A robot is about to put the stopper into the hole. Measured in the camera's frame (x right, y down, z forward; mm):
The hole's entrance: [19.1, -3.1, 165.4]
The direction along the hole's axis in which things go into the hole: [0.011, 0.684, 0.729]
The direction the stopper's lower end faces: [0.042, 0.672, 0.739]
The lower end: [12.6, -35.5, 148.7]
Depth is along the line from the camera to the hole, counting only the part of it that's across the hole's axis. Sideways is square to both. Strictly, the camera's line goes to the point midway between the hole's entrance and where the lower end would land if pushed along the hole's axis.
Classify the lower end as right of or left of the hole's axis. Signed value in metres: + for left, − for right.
0.0075

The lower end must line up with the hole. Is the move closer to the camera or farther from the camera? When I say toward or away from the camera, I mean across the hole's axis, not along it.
Closer

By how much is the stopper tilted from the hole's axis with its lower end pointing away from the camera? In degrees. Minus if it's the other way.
1

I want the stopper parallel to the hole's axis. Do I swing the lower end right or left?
Left
